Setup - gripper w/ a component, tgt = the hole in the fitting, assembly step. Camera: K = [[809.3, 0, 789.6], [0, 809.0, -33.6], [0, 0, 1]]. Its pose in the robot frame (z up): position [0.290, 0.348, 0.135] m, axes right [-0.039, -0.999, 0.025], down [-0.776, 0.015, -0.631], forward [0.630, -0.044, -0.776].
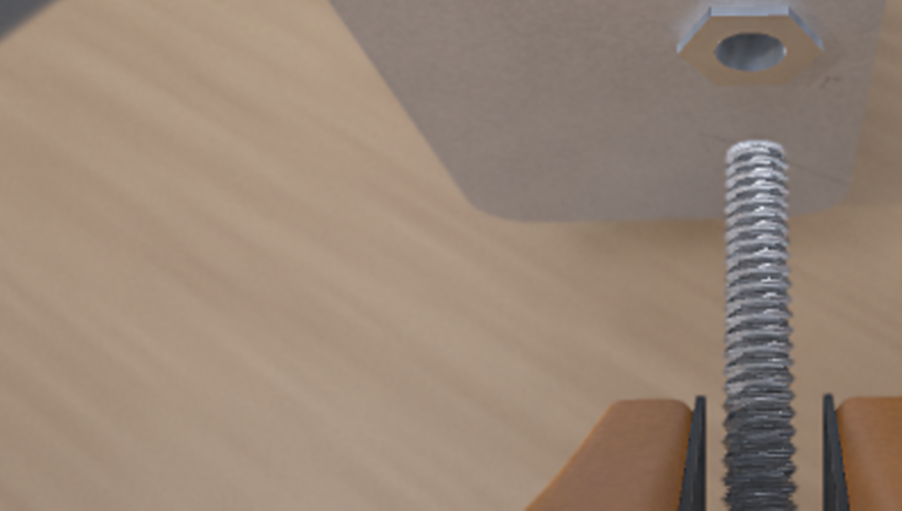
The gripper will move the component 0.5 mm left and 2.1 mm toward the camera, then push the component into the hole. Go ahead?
Yes. It's already straight, so go ahead.

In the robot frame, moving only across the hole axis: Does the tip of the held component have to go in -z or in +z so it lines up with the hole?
+z

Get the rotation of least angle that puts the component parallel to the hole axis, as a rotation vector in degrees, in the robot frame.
[0, 0, 0]

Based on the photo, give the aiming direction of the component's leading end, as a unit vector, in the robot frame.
[1.00, -0.01, 0.00]

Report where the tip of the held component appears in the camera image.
(756, 153)

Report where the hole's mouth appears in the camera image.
(750, 52)

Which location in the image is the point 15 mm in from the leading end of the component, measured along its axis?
(758, 318)

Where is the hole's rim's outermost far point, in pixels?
(750, 71)

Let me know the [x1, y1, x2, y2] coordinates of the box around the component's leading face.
[726, 139, 786, 166]

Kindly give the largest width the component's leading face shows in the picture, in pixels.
60

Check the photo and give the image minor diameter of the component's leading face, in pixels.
27

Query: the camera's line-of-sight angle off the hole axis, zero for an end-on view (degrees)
57

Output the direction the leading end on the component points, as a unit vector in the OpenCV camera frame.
[-0.03, -0.78, 0.63]

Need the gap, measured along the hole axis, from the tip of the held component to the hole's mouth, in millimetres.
10.1

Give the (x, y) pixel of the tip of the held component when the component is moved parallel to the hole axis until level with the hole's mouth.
(755, 63)

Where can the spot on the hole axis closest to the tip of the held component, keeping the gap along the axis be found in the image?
(751, 143)

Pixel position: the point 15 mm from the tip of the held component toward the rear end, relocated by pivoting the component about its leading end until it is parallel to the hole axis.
(759, 318)

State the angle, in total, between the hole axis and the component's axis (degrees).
0
